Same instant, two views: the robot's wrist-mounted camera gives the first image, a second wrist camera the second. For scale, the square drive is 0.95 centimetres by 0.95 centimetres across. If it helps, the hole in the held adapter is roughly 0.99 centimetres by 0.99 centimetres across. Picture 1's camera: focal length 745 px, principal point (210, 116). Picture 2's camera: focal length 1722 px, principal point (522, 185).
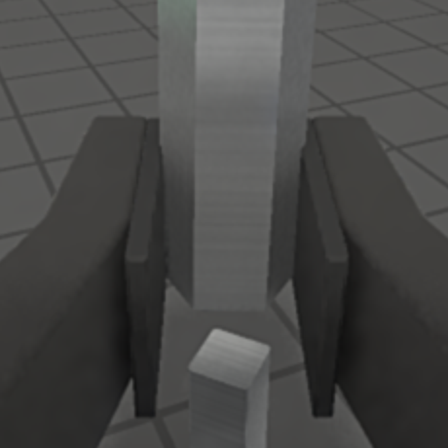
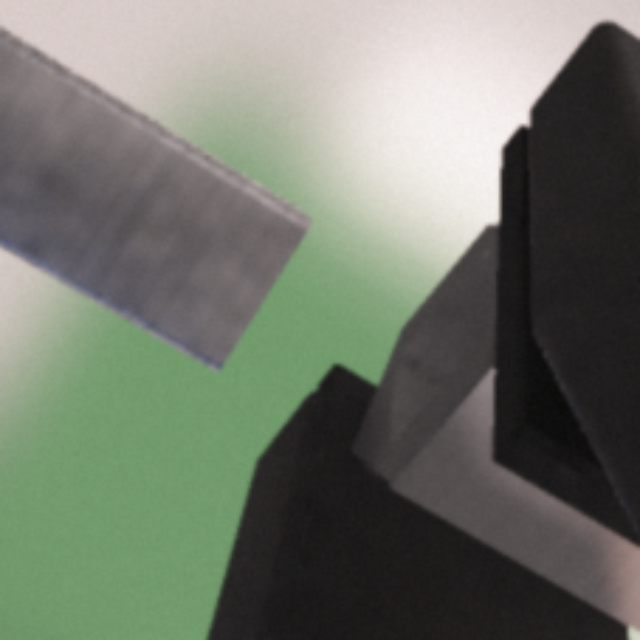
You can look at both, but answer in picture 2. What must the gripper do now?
Roll the held adapter 25.1° clockwise, as seen from its tail end. Move the held adapter 2 mm toward the bottom of the picture and 4 mm toward the viewer. Then push it straight on.
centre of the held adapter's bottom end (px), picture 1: (227, 274)
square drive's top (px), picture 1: (229, 357)
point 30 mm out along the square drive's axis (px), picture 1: (232, 182)
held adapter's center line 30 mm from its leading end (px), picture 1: (234, 83)
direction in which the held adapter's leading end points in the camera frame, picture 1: [-0.02, 0.91, 0.42]
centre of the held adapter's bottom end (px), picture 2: (440, 344)
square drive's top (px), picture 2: (257, 285)
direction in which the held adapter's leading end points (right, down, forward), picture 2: [-0.80, -0.53, -0.28]
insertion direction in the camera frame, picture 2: [-0.81, -0.52, -0.25]
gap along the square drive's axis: 12 mm
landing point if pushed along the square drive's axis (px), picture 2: (270, 242)
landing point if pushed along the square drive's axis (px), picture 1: (227, 336)

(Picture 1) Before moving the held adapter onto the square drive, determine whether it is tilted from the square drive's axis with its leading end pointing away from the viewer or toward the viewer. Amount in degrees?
toward, 1.1°

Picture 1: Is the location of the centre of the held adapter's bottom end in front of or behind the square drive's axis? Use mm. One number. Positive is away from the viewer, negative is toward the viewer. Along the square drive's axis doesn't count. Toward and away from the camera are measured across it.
4

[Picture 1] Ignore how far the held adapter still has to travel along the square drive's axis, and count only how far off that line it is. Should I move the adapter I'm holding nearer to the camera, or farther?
I should move it nearer.
